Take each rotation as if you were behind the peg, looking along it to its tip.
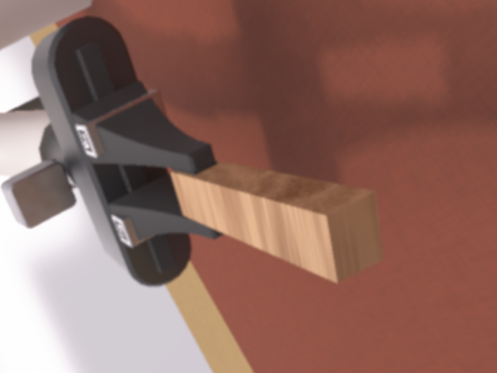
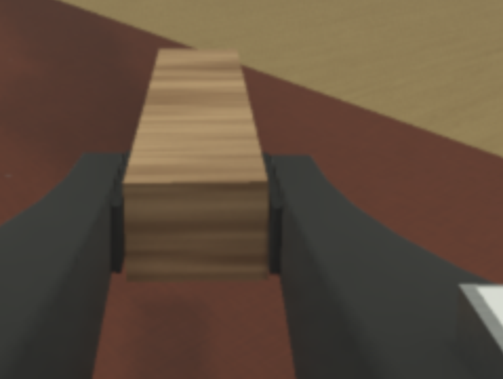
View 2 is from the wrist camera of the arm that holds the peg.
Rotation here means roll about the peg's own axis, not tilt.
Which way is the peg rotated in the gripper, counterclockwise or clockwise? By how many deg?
1.6 degrees counterclockwise
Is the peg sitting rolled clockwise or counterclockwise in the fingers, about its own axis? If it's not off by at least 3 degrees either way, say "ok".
ok
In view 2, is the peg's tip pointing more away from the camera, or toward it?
away
